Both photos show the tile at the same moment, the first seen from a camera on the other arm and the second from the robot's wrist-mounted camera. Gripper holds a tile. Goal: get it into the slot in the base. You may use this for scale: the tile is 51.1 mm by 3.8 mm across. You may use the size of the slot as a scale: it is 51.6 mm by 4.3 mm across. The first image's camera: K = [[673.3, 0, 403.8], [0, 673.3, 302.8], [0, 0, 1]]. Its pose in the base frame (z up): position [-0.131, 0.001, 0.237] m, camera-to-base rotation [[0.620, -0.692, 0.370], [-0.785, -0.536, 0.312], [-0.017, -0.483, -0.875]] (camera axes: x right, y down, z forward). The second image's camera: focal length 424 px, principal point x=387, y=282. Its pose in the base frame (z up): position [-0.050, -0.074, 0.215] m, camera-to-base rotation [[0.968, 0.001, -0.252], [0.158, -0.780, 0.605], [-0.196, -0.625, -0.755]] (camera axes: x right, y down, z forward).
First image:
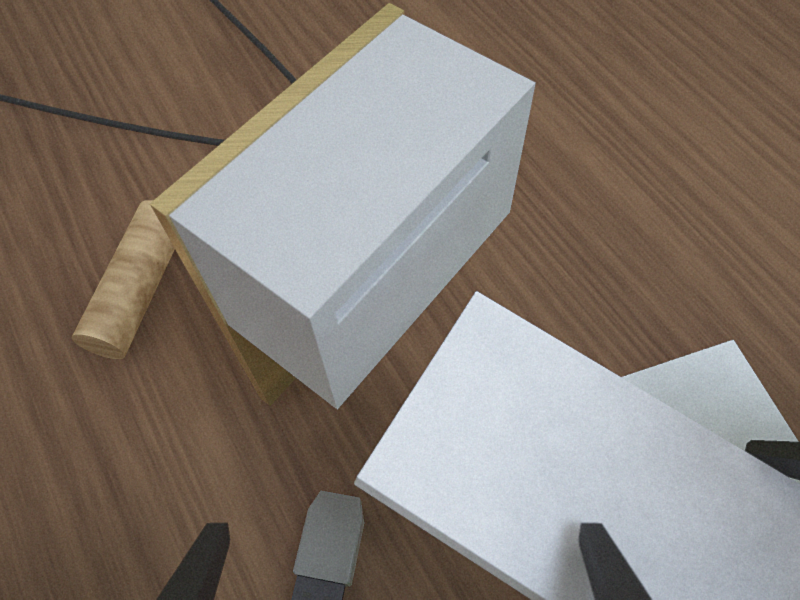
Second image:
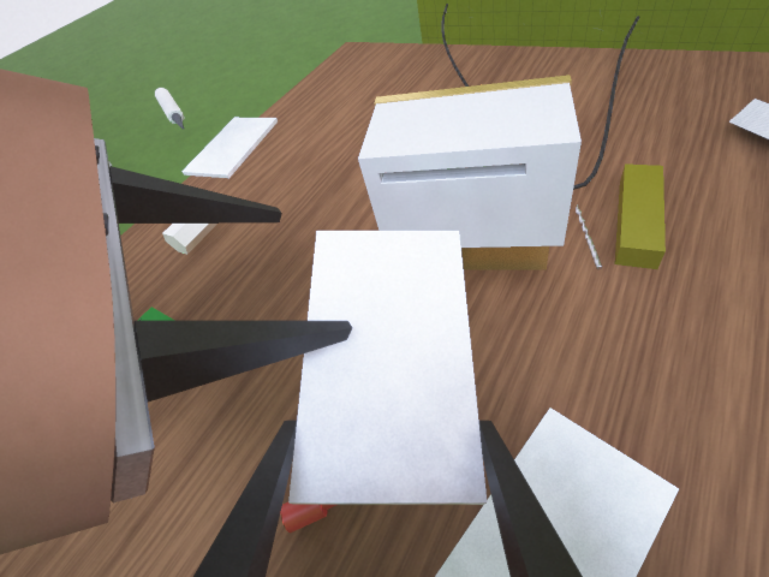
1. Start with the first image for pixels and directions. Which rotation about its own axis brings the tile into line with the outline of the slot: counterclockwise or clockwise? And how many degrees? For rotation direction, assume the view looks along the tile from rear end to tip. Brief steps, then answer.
Across its tip, its midline runs from x=355, y=480 to x=473, y=295
Matched to the slot, that would run from x=352, y=487 to x=480, y=283
So it's rolled about 12° clockwise
So: Counterclockwise, 12°
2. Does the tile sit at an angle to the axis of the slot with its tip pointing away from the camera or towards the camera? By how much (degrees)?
Towards, 12°
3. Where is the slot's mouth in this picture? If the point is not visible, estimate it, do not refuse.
x=418, y=231
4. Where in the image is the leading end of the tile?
x=420, y=378
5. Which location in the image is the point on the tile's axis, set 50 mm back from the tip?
x=639, y=514
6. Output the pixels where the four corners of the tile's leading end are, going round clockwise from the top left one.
x=476, y=291, x=471, y=300, x=353, y=483, x=356, y=476
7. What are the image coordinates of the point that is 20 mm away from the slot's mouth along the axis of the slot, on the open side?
x=498, y=281
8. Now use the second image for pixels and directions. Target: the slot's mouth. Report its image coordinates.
x=449, y=174
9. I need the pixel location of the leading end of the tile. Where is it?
x=387, y=233
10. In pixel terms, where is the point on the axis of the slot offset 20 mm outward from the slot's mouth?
x=445, y=212
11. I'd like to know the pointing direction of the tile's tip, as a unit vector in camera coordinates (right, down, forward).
[0.00, -0.87, 0.50]
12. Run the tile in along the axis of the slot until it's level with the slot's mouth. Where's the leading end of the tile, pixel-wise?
x=395, y=201
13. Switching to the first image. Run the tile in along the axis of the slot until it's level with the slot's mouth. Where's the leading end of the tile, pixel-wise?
x=354, y=330
